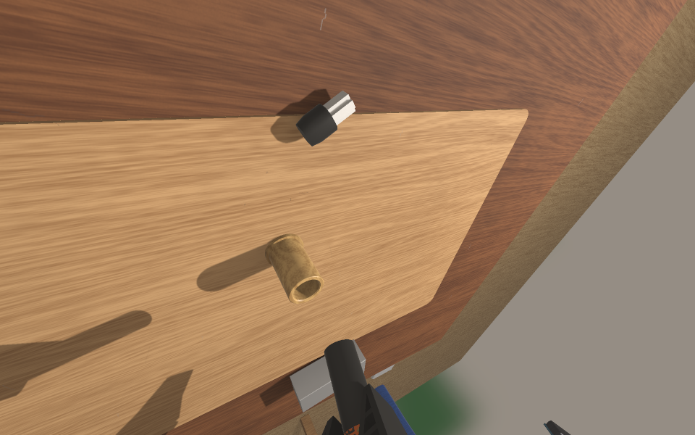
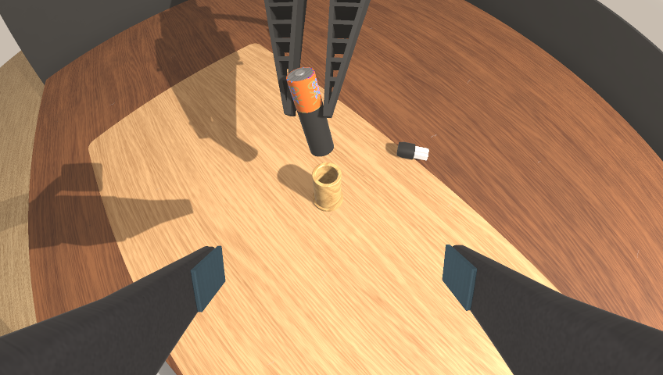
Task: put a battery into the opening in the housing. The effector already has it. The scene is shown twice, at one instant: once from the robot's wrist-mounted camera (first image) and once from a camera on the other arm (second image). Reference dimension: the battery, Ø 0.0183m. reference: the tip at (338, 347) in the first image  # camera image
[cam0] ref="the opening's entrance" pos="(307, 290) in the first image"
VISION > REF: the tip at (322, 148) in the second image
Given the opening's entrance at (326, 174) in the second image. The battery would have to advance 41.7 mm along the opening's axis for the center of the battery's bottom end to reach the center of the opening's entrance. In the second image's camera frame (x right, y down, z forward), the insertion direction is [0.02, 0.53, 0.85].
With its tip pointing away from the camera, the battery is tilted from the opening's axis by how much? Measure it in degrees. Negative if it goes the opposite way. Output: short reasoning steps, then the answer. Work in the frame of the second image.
If it were straight, the battery would be seen about 39° from end-on
It's seen about 48° from end-on
Its rear end leans 48 - 39 = 9° away from the camera, so its tip points toward the camera
So: -9

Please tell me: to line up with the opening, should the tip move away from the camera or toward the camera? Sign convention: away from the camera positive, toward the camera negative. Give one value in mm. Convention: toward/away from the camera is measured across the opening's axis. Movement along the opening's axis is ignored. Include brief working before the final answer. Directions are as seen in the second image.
The second image: tip at (322, 148), opening at (326, 174)
The first image: tip at (338, 347), opening at (307, 290)
Let g be the gap along the axis, d the offset away from the second image's camera, and s the offset to the right in the second image
s ≈ -2.4 mm
In the second image it looks 19.5 mm out along the axis: 0.56 g + 0.83 d + 0.01 s = 19.5
In the first image it looks 38.0 mm out along the axis: 0.84 g - 0.46 d - 0.28 s = 38.0
Solving: g = 41.9 mm, d = -4.7 mm
So: 4.7

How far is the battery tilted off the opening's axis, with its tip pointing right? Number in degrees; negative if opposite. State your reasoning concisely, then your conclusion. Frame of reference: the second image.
Tip at (322, 148)
50 mm back along its center line: (305, 93)
If it were straight, that would be at (318, 98)
The difference has a component of 13.0 px left
At about 1.57 px/mm, that's 13.0 / 1.57 = 8.3 mm
Its rear end leans asin(8.3 / 50) = 10° that way, so its tip points right
So: 10

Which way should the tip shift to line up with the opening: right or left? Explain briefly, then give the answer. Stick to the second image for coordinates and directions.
Tip at (322, 148), opening at (326, 174)
Gap along the axis ≈ 41.7 mm
Pushed straight in, it lands at (324, 178)
Its miss has a component of 2.8 px left
Scale that way ≈ 1.16 px/mm
Offset = 2.8 / 1.16 = 2.4 mm
So: Right
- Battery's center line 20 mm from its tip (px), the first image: (349, 382)
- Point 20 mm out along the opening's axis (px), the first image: (320, 314)
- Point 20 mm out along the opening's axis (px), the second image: (325, 160)
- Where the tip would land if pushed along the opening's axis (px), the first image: (309, 293)

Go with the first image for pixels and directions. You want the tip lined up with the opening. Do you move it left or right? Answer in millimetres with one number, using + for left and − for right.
0.5
